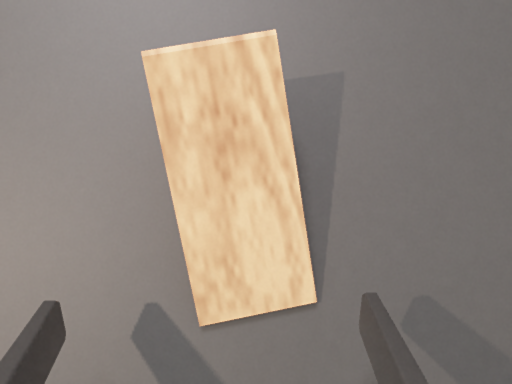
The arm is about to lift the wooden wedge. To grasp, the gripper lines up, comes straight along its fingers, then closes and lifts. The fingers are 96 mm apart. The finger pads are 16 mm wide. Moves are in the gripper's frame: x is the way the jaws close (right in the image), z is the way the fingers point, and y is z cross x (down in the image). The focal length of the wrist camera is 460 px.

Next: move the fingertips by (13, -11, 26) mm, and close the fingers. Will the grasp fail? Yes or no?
Yes

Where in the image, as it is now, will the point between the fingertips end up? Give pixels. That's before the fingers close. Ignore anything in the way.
(249, 242)

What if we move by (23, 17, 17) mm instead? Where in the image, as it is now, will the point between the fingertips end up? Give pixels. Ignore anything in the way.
(277, 319)

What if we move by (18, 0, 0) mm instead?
(268, 312)
